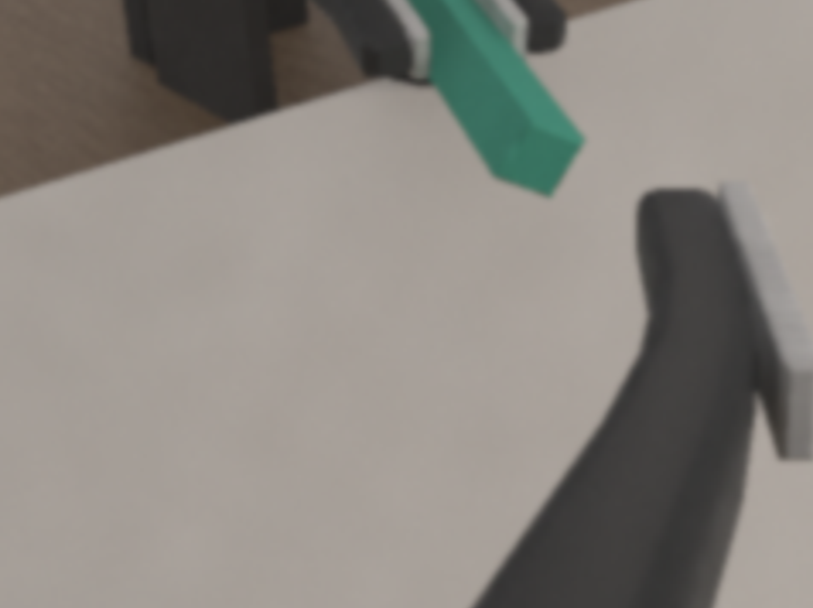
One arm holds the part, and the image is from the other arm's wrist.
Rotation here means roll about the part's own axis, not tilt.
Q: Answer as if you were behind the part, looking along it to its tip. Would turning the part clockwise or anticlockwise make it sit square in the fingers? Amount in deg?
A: 31° clockwise
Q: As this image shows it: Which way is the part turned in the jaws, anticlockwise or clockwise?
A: Clockwise
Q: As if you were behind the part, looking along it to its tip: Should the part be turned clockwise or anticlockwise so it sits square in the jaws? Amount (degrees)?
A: 31° clockwise
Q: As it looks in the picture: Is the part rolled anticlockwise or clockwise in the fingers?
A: Clockwise
